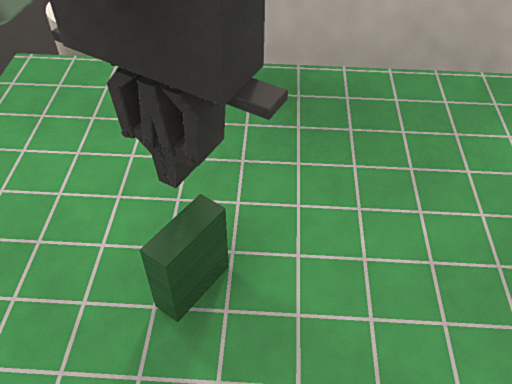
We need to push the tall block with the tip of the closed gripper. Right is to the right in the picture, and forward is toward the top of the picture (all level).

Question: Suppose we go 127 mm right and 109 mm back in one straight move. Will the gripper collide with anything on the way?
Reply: No
